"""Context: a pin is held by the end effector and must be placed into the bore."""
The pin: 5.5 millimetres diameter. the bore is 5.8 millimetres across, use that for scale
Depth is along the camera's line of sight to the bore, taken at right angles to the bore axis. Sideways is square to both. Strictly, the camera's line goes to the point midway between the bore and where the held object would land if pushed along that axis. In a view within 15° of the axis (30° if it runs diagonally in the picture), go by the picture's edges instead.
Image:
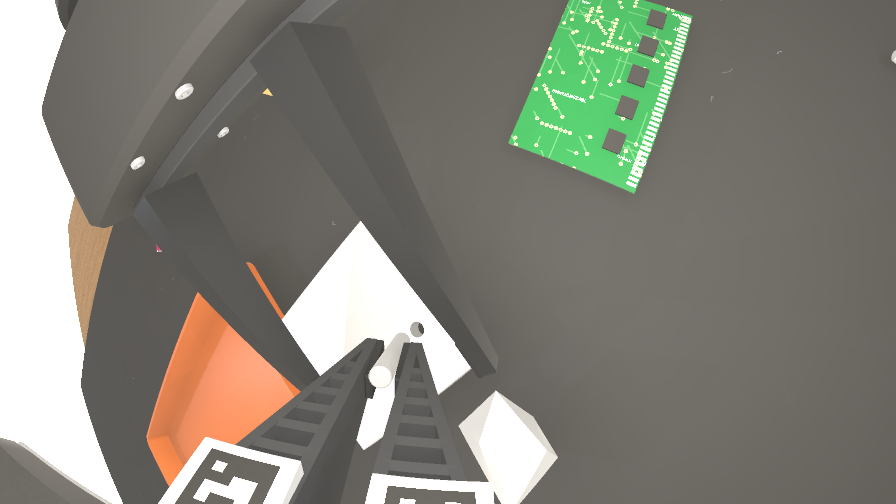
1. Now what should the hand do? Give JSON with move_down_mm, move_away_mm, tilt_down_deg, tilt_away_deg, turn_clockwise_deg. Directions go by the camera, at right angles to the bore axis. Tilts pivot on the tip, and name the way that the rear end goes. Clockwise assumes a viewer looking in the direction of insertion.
{"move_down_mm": -2.1, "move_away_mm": 0.5, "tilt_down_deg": -9, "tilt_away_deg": 23, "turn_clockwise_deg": 0}
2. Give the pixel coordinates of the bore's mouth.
(417, 329)
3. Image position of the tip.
(401, 340)
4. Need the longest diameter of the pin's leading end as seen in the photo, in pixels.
17
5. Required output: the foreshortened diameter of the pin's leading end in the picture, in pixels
16
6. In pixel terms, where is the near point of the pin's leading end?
(409, 337)
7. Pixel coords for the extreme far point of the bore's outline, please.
(410, 331)
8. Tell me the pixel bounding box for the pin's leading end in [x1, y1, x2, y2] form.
[393, 332, 410, 348]
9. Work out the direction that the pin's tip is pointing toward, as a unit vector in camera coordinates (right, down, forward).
[0.01, 0.01, 1.00]
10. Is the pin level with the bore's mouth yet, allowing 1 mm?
No
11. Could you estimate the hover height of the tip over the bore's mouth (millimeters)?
12.3
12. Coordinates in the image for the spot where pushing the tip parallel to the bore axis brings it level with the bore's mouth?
(419, 334)
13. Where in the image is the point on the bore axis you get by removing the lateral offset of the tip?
(398, 334)
